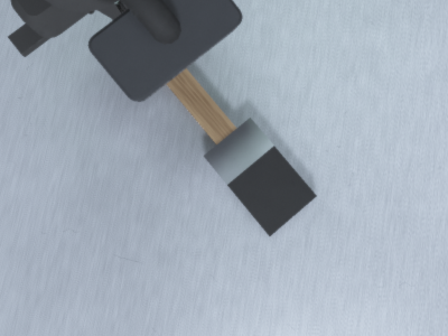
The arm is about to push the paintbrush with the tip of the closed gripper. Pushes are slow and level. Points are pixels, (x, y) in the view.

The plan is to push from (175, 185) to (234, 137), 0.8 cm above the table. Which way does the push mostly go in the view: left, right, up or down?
right

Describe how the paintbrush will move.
It slides along with almost no turn.
